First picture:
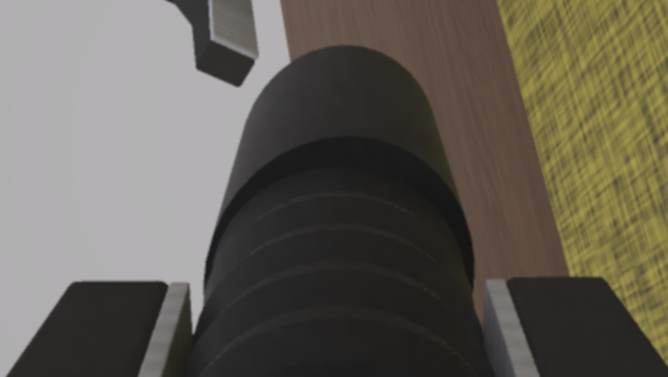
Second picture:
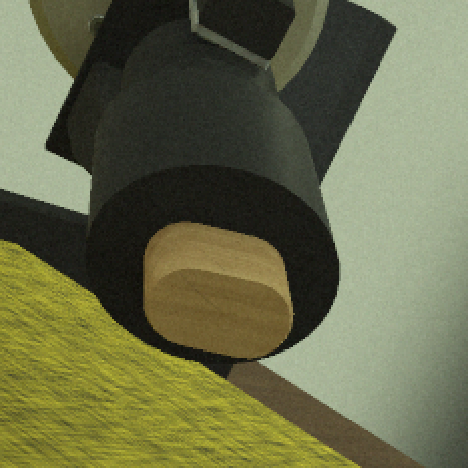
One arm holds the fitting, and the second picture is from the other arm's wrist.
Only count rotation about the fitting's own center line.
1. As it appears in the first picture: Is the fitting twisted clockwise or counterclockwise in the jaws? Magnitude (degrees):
13 degrees clockwise
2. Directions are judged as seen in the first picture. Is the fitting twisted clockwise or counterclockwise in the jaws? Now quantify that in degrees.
13 degrees clockwise
